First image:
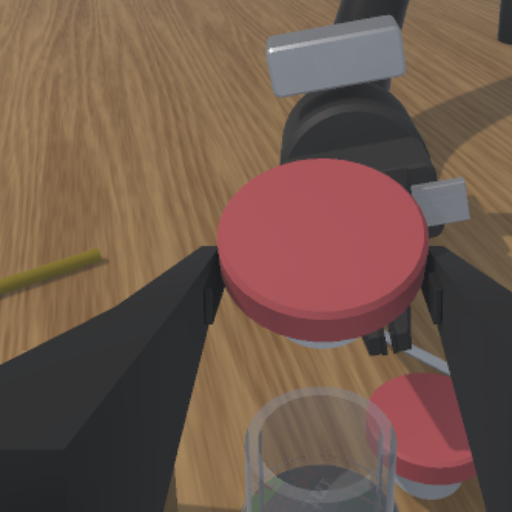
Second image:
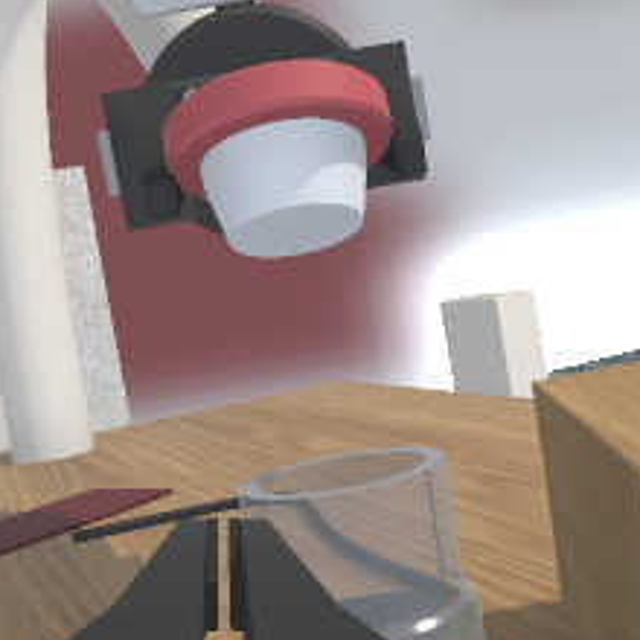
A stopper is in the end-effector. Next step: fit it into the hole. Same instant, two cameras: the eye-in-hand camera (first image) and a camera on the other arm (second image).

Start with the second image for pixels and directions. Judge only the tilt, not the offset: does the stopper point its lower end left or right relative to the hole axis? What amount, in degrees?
0 deg

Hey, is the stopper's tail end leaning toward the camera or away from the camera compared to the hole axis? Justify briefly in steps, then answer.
If it were straight, the stopper would be seen about 92° from end-on
It's seen about 111° from end-on
Its tail end leans 111 - 92 = 19° away from the camera, so its lower end points toward the camera
=> away

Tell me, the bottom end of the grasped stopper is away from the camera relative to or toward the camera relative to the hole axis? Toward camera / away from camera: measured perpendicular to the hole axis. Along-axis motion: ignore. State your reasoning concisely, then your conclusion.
The second image: lower end at (296, 231), hole at (340, 471)
The first image: lower end at (322, 299), hole at (320, 439)
Let g be the gap along the axis, d the offset away from the second image's camera, and s the offset to the right in the second image
s ≈ -0.1 mm
In the second image it looks 42.2 mm out along the axis: 0.98 g + 0.18 d = 42.2
In the first image it looks 27.2 mm out along the axis: 0.71 g - 0.7 d + 0.02 s = 27.2
Solving: g = 42.3 mm, d = 4.1 mm
=> away
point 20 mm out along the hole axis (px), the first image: (321, 371)
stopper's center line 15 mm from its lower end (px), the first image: (322, 253)
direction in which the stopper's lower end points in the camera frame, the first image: [0.00, 0.78, 0.63]
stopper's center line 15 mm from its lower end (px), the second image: (281, 154)
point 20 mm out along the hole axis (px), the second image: (320, 358)
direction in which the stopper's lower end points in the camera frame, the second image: [0.15, 0.94, -0.29]
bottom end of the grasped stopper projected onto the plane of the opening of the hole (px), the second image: (339, 467)
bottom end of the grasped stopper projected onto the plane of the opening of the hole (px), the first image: (320, 452)
